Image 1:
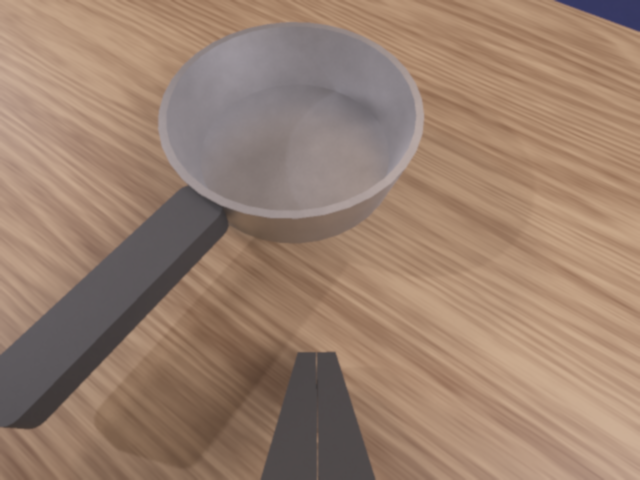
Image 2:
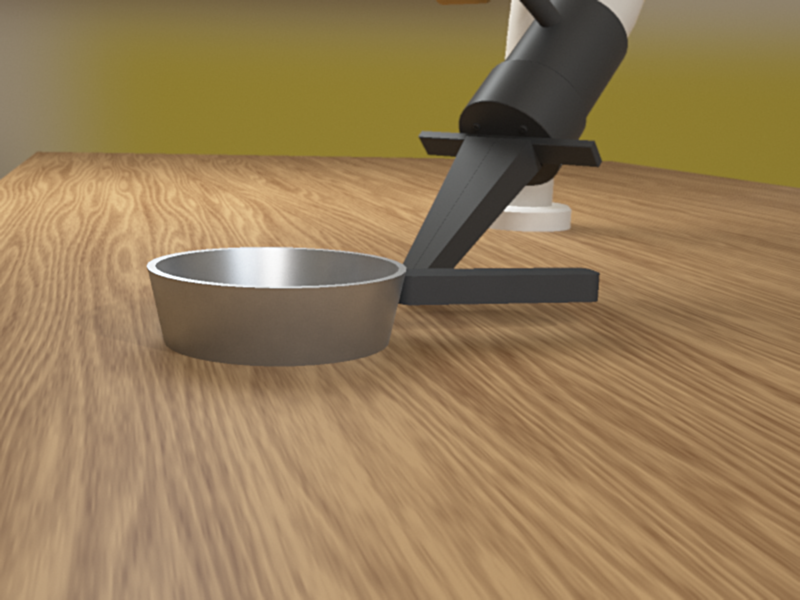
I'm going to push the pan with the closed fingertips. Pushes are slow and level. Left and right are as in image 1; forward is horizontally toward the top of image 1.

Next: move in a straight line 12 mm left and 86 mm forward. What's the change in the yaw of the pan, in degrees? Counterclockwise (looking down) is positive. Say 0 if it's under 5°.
0

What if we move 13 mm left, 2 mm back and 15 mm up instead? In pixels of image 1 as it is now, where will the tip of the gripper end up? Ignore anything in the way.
(280, 362)
